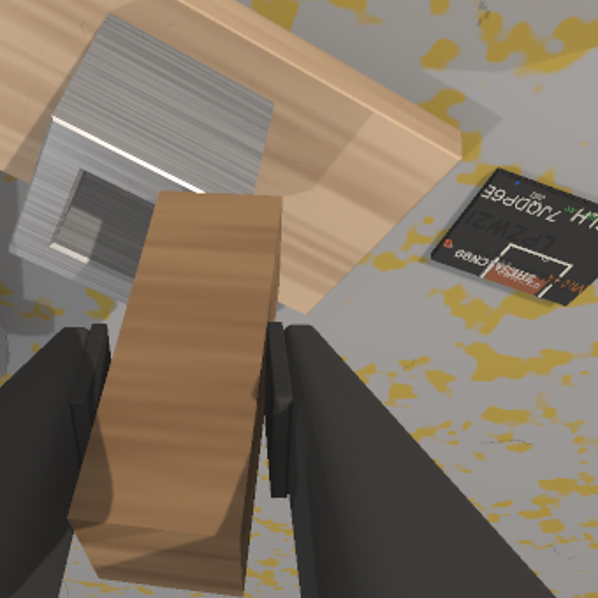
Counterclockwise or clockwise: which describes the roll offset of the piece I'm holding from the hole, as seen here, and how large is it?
Counterclockwise, 29°.
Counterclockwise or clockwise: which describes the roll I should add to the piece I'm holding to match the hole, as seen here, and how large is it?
Clockwise, 29°.
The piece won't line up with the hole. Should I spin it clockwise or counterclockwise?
Spin it 29° clockwise.
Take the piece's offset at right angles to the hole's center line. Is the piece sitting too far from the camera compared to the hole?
No
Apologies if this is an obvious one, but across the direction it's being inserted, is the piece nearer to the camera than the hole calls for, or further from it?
nearer
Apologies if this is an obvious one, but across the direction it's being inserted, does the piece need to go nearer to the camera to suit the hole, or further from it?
further
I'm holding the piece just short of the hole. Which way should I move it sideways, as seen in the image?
Left.
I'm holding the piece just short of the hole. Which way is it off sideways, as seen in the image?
Right.
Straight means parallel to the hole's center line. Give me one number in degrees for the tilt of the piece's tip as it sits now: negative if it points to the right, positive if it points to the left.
+3°
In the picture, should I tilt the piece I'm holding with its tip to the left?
No
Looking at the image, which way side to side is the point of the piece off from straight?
Left
